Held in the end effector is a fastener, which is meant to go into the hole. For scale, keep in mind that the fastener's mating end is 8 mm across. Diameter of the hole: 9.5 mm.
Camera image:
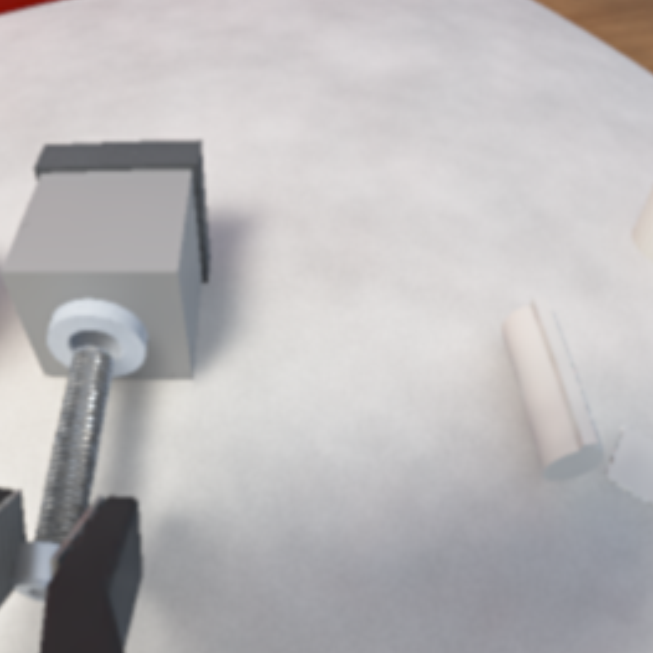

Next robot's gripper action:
It's lined up and straight, so push it straight in.
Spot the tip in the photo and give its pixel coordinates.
[94, 358]
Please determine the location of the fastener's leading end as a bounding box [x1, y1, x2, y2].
[73, 345, 114, 370]
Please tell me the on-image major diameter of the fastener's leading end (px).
42 px
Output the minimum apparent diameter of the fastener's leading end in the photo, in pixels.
24 px
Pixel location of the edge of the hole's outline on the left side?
[70, 342]
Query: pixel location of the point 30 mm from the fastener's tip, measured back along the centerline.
[64, 510]
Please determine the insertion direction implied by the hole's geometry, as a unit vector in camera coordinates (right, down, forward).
[0.00, -0.71, 0.70]
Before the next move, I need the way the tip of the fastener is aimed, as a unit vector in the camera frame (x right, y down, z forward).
[0.01, -0.72, 0.70]
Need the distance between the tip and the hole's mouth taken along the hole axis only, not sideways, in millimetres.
2.2 mm
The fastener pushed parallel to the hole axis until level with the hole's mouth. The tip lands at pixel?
[96, 349]
